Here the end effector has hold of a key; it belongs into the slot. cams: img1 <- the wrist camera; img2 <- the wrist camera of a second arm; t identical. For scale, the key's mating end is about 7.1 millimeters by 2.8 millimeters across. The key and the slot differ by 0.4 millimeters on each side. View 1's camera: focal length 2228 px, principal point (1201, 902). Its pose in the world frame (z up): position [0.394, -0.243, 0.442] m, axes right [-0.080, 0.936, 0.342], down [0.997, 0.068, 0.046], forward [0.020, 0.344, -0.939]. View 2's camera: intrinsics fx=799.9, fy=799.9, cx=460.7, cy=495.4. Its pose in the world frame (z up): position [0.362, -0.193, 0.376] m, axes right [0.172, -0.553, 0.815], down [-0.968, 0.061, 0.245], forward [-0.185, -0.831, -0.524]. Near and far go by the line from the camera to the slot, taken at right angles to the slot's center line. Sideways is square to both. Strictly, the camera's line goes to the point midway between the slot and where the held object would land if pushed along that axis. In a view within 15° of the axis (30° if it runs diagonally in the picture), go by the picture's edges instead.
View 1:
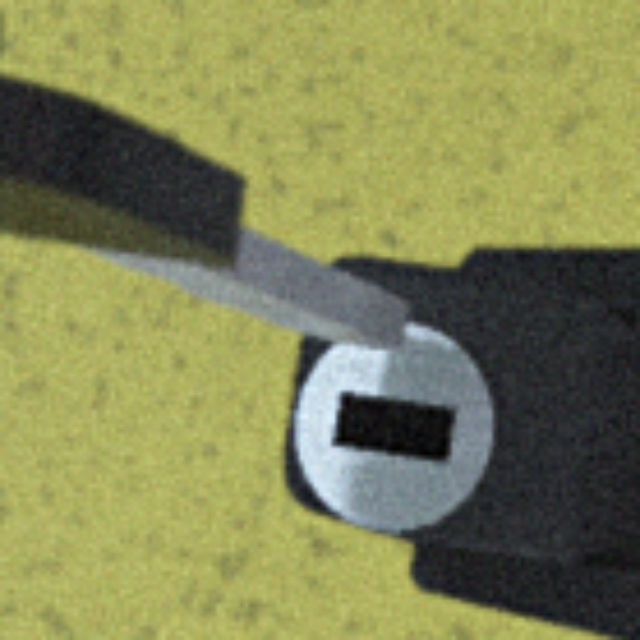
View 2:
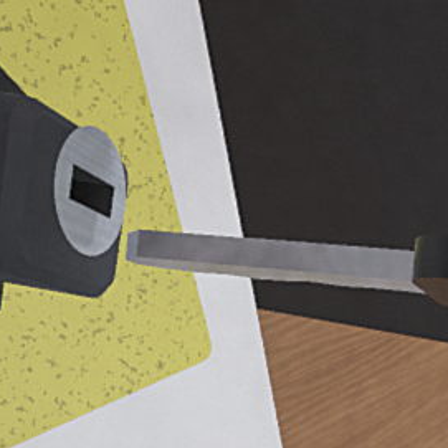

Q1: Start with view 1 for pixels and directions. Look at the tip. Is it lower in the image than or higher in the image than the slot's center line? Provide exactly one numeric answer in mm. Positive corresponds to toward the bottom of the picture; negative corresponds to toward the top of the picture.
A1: -5.0
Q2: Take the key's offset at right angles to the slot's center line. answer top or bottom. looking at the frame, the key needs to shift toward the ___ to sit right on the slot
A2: bottom
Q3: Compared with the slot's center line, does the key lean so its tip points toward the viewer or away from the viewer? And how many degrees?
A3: 6° away
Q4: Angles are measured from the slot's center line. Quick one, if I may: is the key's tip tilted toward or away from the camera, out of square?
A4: Away
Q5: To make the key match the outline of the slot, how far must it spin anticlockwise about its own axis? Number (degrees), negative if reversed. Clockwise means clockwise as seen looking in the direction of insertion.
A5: 0
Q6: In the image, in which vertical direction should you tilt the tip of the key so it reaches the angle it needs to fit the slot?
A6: Down
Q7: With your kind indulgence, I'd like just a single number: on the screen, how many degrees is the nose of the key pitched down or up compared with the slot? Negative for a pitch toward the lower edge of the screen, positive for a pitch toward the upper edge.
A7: +2°
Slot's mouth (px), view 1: (394, 427)
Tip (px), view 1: (367, 325)
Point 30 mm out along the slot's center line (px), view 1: (107, 306)
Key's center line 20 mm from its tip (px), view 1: (210, 259)
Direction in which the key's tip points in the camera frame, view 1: [0.03, -0.09, 1.00]
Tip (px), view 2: (132, 249)
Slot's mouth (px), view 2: (92, 192)
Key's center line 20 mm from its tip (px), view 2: (307, 264)
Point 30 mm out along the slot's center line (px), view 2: (362, 237)
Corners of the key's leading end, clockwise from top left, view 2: (127, 233), (139, 238), (137, 264), (125, 260)
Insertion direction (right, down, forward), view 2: [-0.98, -0.19, 0.09]
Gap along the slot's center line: 5.5 mm
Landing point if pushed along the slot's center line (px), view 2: (84, 240)
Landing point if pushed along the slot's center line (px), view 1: (410, 346)
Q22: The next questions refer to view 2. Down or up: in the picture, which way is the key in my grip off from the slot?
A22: down
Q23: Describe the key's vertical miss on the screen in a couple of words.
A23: Too far down
